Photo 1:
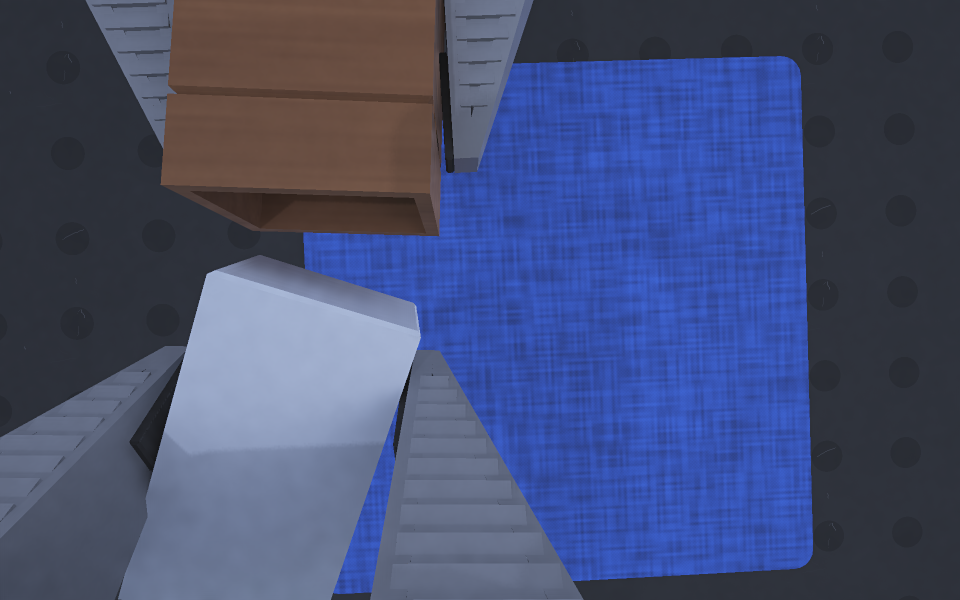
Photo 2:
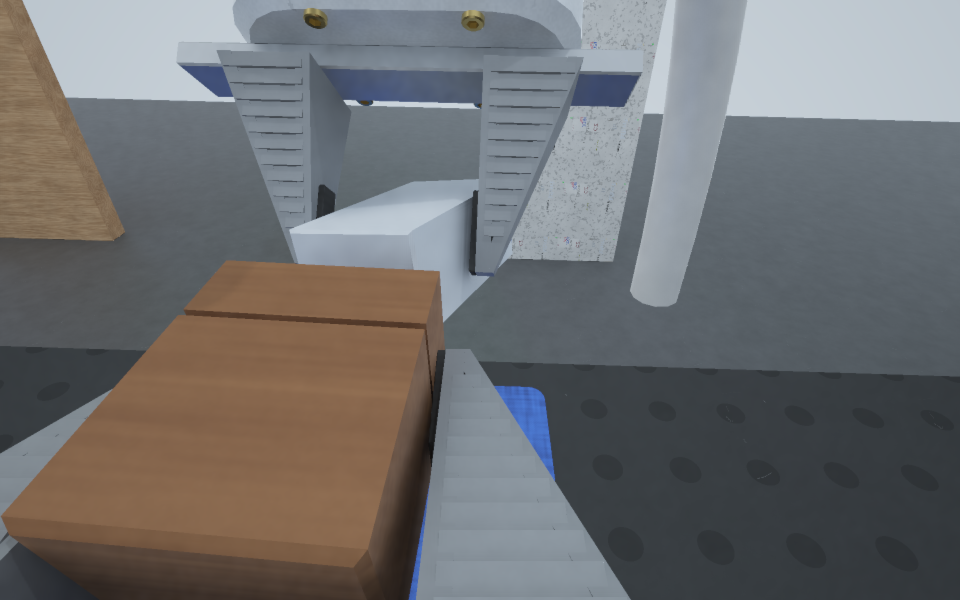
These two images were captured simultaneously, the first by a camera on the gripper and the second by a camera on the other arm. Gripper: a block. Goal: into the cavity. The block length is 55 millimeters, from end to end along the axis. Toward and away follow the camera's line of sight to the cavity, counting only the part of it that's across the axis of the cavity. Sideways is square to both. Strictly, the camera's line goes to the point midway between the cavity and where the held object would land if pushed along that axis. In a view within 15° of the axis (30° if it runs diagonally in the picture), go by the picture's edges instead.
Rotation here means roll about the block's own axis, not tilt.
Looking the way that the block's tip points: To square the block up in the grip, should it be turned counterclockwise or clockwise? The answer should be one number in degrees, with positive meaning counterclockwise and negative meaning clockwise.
8
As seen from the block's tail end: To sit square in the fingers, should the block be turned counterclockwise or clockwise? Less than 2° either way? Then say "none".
counterclockwise
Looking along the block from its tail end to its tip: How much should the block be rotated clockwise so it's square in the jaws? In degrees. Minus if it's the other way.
-8
